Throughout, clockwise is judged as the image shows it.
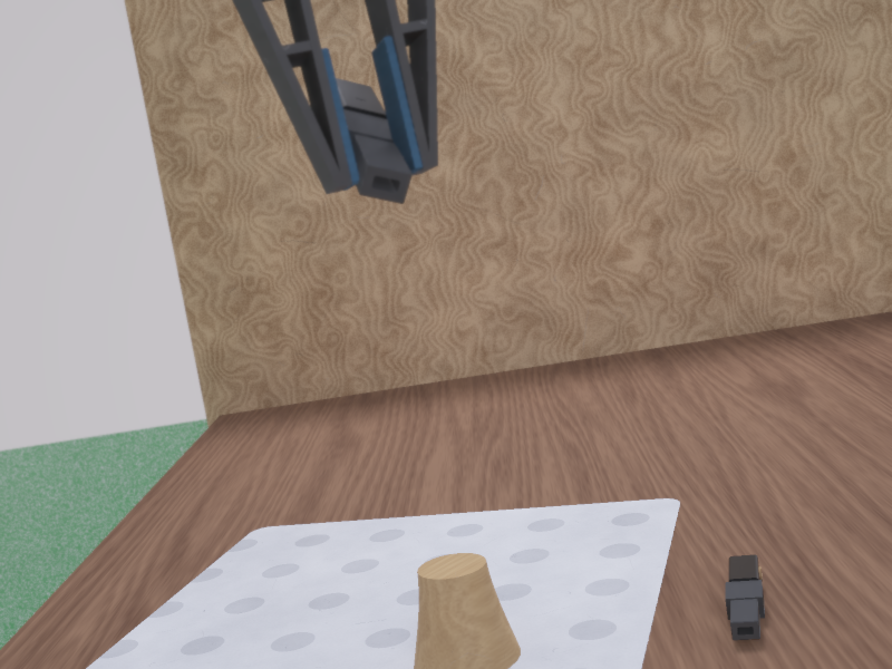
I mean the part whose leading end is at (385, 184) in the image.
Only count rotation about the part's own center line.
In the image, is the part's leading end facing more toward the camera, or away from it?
toward
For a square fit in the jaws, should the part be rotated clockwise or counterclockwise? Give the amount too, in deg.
counterclockwise, 22°
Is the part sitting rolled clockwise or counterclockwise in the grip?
clockwise
